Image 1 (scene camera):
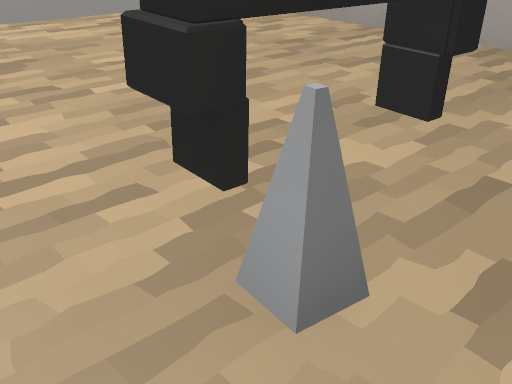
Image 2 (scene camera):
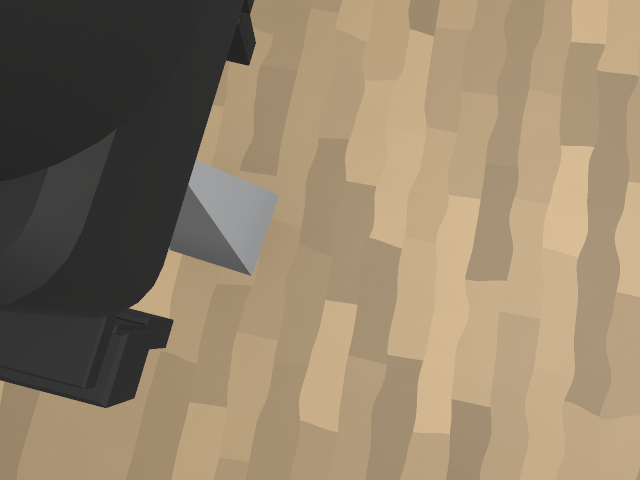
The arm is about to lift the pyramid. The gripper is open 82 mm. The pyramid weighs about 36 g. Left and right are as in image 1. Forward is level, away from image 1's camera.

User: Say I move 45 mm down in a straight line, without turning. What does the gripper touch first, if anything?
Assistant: The pyramid
